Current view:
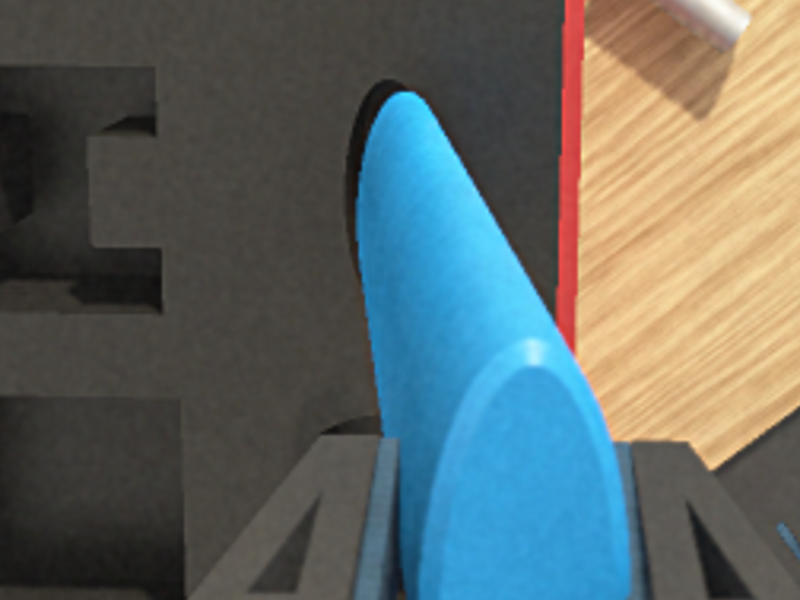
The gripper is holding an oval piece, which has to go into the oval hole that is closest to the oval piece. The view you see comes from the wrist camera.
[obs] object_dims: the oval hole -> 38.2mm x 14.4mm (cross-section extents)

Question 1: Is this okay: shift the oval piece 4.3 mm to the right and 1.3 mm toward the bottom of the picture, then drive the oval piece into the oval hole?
No. That move goes the wrong way. Swing the oval piece's tail end 8° to the left, pivoting on its tip. Shift the oval piece 4.3 mm to the left and 1.3 mm toward the bottom of the picture. Then push it straight in.
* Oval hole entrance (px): (389, 197)
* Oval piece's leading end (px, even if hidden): (404, 219)
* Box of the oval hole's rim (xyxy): [344, 82, 433, 308]
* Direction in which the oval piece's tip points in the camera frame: [-0.13, -0.21, 0.97]
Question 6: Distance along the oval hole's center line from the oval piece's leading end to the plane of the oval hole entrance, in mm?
Hard to tell when looking along the axis: probably 8 to 32 mm. A side view would settle it.
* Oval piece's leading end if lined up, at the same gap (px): (374, 228)
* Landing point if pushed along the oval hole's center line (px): (415, 189)
